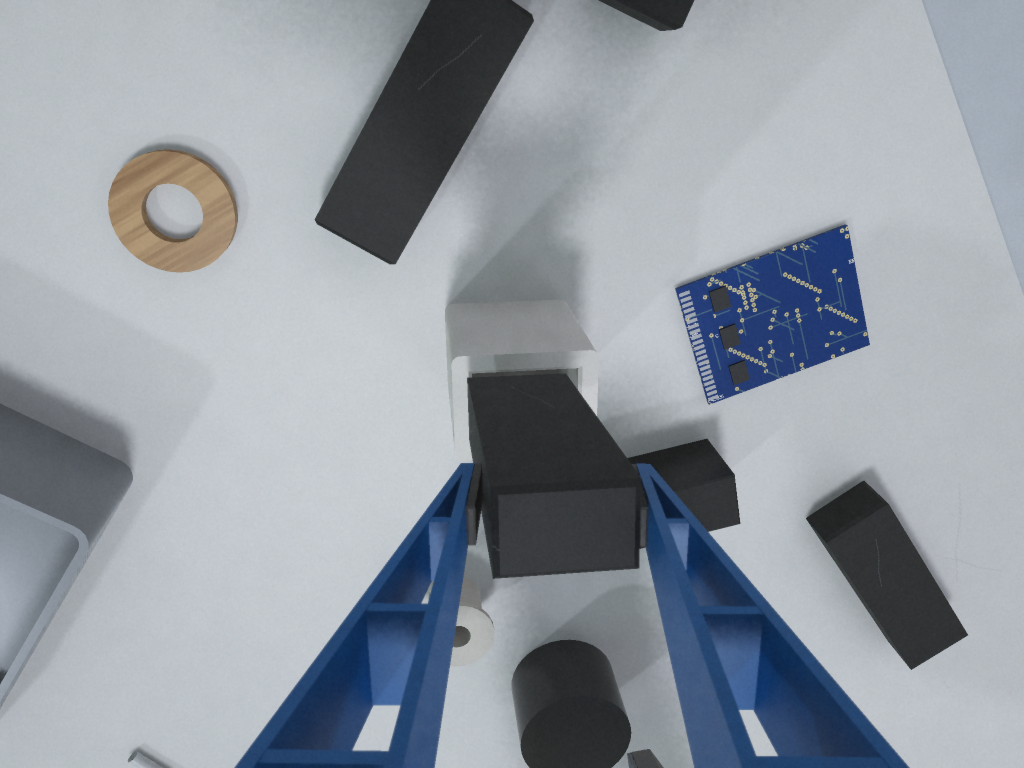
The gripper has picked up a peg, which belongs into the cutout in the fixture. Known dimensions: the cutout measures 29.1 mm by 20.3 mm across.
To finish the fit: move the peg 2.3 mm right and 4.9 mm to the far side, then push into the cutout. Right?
Not yet. Tilt the peg's back end 8 degrees to the far side, pivoting on its tip. Then make that move, and guide it straight in.
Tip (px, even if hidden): (516, 405)
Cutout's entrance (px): (526, 406)
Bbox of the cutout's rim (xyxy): [472, 369, 578, 442]
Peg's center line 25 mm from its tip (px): (528, 434)
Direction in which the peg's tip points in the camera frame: [-0.11, -0.24, 0.96]
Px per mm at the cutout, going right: 3.6

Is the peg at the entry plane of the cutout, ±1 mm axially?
No
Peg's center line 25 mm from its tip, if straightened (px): (529, 448)
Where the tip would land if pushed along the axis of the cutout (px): (513, 393)
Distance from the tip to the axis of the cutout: 5.4 mm
